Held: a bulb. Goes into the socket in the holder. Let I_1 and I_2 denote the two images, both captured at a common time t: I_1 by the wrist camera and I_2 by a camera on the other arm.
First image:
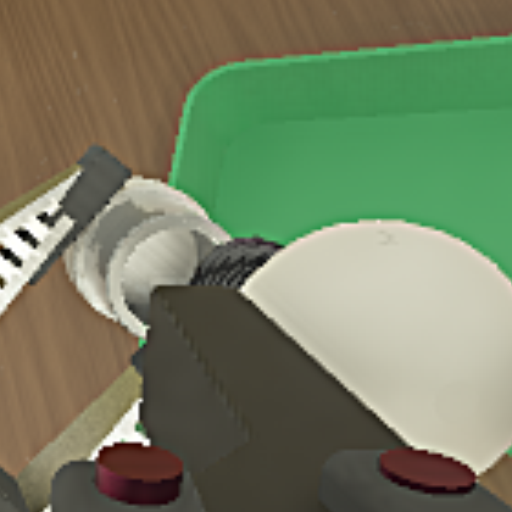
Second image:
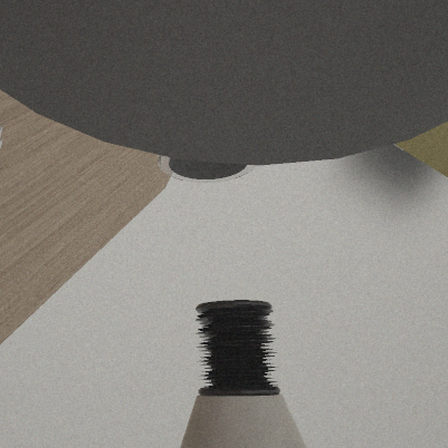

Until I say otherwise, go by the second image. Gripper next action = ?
Swing the bulb's tail end 3.6 deg to the near side, pivoting on its leading end. Shift the bulb 3.1 mm left and 4.3 mm to the near side. Then push it straight in.
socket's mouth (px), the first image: (174, 280)
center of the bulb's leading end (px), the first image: (241, 291)
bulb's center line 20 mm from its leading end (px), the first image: (320, 332)
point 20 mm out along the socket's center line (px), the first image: (222, 319)
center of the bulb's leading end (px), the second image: (233, 304)
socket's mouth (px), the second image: (208, 163)
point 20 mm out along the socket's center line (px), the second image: (213, 266)
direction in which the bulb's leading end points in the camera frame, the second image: [-0.02, -0.89, 0.46]
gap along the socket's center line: 25.8 mm
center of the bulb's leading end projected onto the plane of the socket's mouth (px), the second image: (224, 171)
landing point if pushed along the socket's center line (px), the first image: (176, 245)
